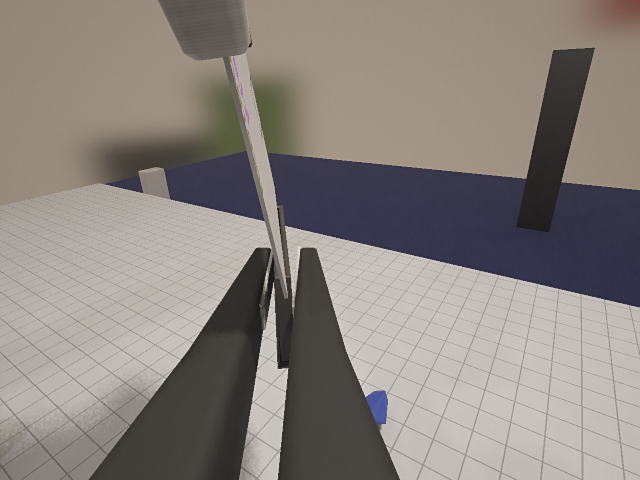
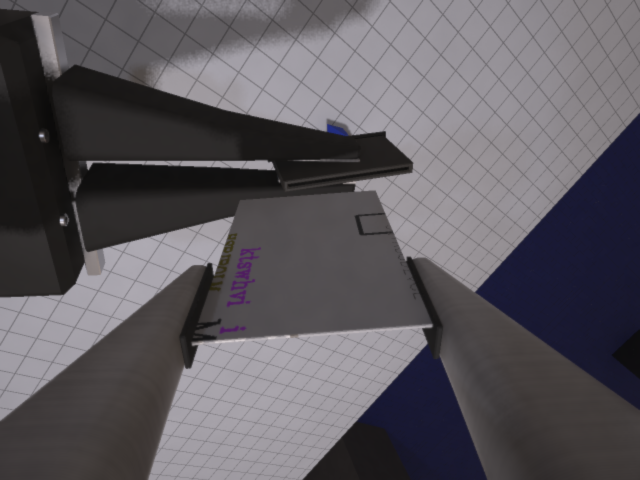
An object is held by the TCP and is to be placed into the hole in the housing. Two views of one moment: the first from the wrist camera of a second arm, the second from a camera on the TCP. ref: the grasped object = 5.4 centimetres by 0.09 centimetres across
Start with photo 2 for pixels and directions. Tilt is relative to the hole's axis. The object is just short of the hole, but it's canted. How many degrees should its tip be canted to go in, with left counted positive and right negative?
+12.5°
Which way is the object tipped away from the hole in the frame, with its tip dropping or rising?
dropping
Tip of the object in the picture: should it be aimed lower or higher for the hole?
higher
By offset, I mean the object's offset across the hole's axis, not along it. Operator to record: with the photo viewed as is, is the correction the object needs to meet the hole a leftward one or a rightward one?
Rightward
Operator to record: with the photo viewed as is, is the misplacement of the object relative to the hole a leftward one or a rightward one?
Leftward
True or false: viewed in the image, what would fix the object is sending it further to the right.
True
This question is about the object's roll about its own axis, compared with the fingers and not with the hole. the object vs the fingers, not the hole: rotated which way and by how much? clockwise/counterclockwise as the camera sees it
counterclockwise, 2.7°
